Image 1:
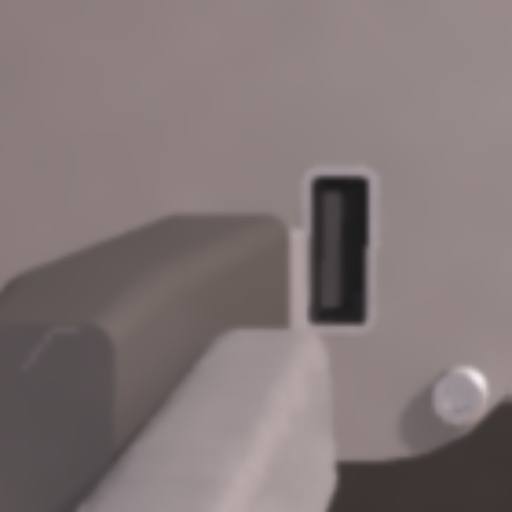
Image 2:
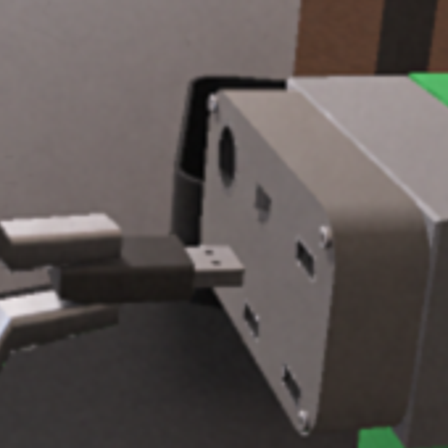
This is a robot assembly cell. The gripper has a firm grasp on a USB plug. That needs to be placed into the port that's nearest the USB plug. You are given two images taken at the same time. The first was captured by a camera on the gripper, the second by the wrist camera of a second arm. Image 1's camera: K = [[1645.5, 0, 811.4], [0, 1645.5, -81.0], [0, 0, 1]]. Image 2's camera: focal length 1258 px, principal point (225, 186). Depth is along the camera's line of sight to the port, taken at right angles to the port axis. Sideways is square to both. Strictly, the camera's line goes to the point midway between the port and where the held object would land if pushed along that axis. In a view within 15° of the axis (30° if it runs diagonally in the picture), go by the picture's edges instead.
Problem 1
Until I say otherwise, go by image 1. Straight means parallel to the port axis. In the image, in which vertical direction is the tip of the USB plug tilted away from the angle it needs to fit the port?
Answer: Up
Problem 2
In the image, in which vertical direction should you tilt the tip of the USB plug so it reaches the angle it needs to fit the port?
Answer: Down
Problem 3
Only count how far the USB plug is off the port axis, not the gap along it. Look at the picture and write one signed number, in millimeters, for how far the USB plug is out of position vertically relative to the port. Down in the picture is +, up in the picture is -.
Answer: +2 mm
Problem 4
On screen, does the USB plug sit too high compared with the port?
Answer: No
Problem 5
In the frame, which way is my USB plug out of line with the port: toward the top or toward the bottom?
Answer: bottom
